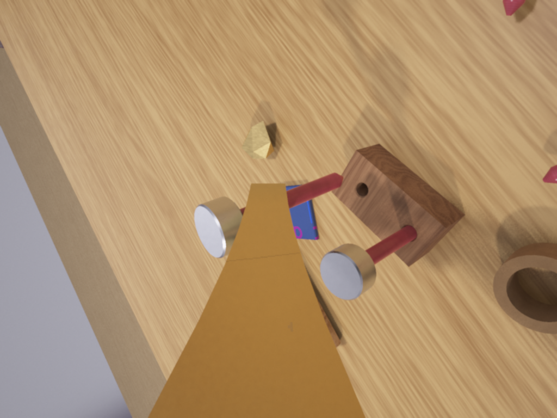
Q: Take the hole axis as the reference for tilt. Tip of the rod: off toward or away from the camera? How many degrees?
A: Toward, 6°

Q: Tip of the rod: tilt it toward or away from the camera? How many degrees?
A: Away, 6°

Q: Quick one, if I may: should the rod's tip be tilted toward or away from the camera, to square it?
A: Away

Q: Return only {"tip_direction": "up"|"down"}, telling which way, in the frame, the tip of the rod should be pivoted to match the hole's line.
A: {"tip_direction": "down"}

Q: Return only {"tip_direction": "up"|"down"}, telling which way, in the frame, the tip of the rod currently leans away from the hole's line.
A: {"tip_direction": "up"}

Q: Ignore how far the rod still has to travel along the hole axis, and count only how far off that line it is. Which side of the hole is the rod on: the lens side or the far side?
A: the lens side

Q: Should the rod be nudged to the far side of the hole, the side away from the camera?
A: Yes

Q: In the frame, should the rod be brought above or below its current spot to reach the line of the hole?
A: Below

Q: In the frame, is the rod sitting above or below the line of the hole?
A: Above
